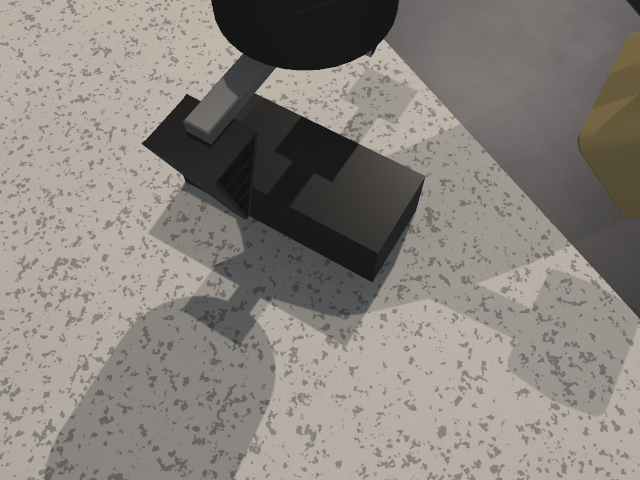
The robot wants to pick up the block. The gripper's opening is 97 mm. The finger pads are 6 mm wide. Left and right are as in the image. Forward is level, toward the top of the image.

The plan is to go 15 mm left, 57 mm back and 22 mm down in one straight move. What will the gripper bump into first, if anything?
The block
